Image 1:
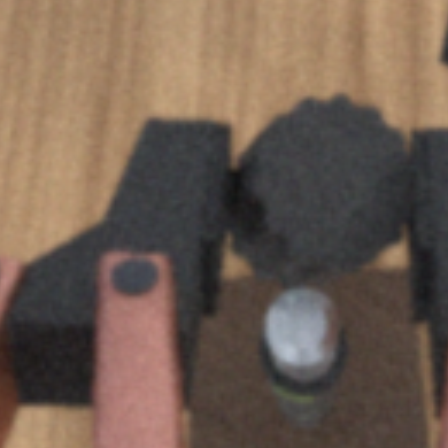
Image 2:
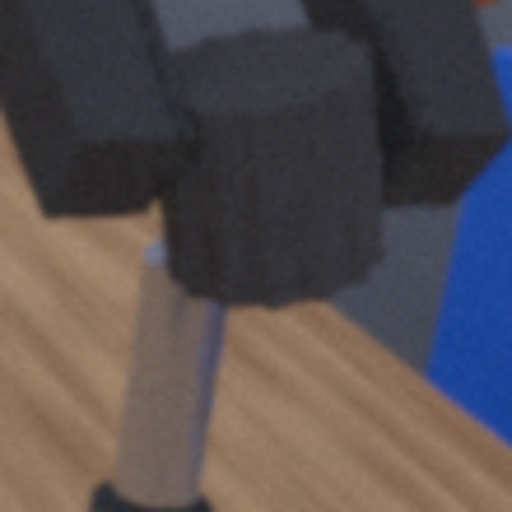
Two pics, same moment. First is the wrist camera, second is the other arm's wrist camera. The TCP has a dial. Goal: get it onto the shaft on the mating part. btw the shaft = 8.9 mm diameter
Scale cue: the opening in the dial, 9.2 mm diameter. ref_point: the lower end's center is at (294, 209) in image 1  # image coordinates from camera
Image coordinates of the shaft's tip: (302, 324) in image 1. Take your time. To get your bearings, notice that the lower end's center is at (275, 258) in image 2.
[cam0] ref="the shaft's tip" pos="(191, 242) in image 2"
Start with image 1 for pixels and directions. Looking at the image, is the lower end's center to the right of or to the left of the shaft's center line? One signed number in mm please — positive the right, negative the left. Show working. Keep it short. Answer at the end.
Lower end at (294, 209), shaft at (302, 324)
Gap along the axis ≈ 3.5 mm
Pushed straight on, it lands at (295, 215)
Its miss has a component of 7.9 px to the left
Scale that way ≈ 8.16 px/mm
Offset = 7.9 / 8.16 = 1.0 mm
=> -1.0
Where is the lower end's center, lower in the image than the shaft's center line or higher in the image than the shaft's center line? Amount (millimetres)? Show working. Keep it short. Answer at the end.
Lower end at (294, 209), shaft at (302, 324)
Gap along the axis ≈ 3.5 mm
Pushed straight on, it lands at (295, 215)
Its miss has a component of 109.2 px toward the top of the picture
Scale that way ≈ 8.39 px/mm
Offset = 109.2 / 8.39 = 13.0 mm
=> 13.0 mm higher
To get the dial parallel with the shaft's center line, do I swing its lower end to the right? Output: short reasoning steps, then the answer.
Lower end at (294, 209)
10 mm back along its center line: (317, 193)
If it were straight, that would be at (293, 191)
The difference has a component of 23.9 px to the right
At about 8.73 px/mm, that's 23.9 / 8.73 = 2.7 mm
Its tail end leans asin(2.7 / 10) = 16° that way, so its lower end points to the left
=> yes
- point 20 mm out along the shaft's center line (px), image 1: (301, 301)
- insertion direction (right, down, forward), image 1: [0.00, 0.42, 0.91]
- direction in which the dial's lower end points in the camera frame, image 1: [-0.27, 0.40, 0.88]
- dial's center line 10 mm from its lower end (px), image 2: (264, 154)
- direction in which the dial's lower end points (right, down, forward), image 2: [0.16, 0.87, 0.47]
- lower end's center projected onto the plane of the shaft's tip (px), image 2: (269, 295)
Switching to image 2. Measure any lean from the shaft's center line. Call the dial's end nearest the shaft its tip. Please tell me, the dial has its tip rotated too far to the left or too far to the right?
Too far to the right.
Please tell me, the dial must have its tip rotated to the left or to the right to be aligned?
To the left.
